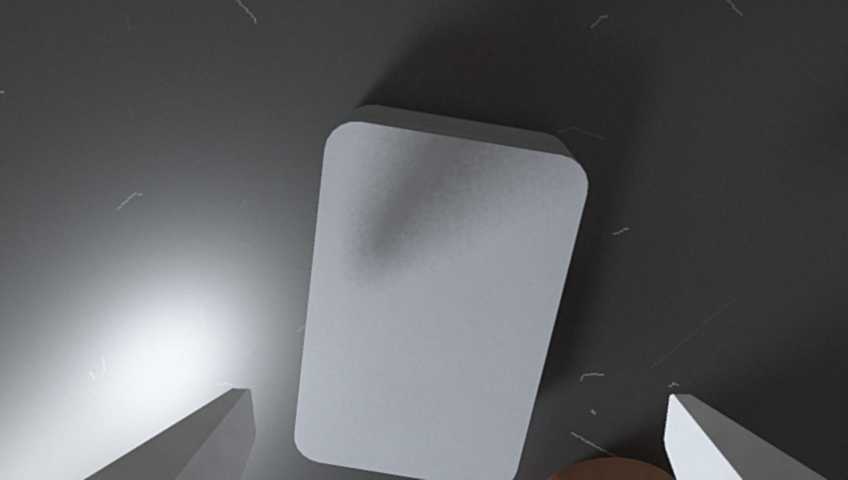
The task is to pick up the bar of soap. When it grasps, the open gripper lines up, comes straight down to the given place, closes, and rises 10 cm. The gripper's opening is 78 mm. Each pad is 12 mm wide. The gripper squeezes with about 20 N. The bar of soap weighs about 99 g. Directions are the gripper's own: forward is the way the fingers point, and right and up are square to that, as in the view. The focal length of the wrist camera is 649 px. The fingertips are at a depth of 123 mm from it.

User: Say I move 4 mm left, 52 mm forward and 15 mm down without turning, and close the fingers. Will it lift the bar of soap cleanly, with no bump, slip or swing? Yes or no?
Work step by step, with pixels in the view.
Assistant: Open fingertips: (299, 347) and (585, 351)
Their height above the table: 3 mm
Way in: clear.
The fingers overlap it by 23 mm from their tips.
Width at the pads: 58 mm
Once gripped, the pads press on it about 5° from head-on.
Weight: about 99 g
Center of mass: (430, 300), 20 mm horizontally from the middle of where it's gripped
The pads can hold that.
Answer: Yes

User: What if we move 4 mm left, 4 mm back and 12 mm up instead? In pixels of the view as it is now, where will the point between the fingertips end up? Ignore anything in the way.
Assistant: (435, 366)

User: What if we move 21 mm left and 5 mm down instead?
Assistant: (347, 432)
